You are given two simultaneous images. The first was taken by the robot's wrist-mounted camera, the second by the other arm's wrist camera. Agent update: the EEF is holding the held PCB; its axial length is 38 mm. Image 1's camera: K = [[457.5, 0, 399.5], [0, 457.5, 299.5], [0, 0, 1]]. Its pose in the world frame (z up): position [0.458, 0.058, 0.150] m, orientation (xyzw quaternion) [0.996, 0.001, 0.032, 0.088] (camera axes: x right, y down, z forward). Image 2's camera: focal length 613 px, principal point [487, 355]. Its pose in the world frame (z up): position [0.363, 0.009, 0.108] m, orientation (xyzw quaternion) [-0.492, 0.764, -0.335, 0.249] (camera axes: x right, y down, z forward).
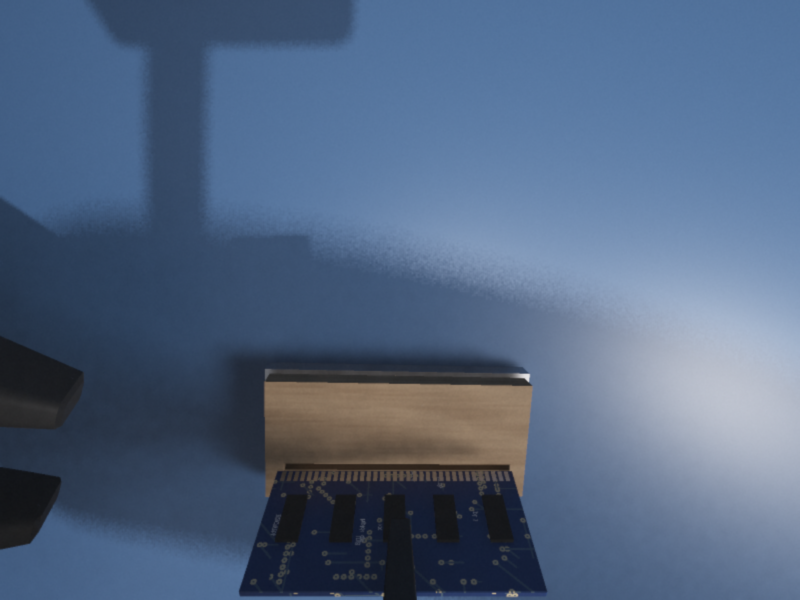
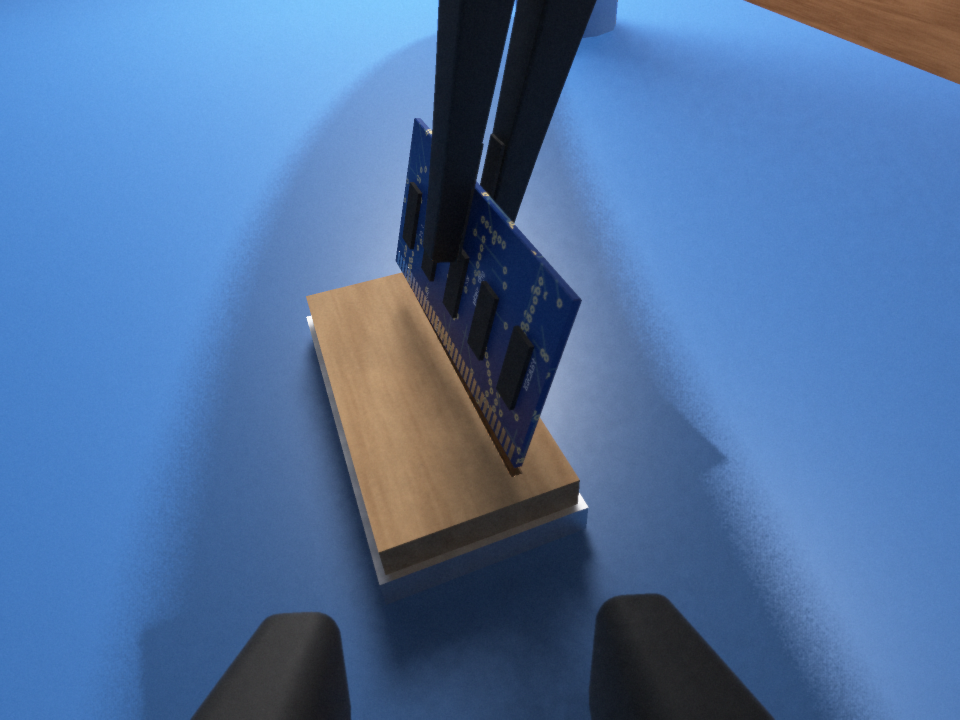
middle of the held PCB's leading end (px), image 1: [394, 472]
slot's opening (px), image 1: [398, 467]
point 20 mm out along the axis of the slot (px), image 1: [403, 505]
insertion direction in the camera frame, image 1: [-0.06, -0.18, 0.98]
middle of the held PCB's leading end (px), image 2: [447, 346]
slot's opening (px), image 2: [454, 359]
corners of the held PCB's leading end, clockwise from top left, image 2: [397, 264], [402, 264], [518, 461], [510, 462]
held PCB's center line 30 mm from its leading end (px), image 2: [473, 226]
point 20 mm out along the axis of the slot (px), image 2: [446, 288]
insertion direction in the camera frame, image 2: [0.05, 0.76, 0.65]
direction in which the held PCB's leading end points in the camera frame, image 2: [-0.21, 0.77, 0.60]
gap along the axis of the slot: 6 mm
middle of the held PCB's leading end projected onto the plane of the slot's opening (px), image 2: [450, 366]
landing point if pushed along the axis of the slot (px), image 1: [393, 462]

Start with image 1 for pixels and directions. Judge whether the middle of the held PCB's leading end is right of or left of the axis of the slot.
left

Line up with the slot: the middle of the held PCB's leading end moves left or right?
right

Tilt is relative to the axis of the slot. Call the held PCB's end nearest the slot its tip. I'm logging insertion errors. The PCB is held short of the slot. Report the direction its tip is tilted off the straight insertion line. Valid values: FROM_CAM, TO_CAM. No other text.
TO_CAM

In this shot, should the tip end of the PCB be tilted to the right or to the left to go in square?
It should be tilted to the left.

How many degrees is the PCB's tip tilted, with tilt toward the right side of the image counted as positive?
4.9°

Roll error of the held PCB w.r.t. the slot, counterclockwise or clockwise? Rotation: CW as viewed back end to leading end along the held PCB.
counterclockwise

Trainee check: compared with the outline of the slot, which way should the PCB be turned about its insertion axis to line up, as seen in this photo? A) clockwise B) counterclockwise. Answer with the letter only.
A

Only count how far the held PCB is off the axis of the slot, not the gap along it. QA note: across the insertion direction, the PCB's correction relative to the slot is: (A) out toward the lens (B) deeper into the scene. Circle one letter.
B

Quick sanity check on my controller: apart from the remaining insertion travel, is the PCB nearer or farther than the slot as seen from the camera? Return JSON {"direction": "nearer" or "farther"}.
{"direction": "nearer"}
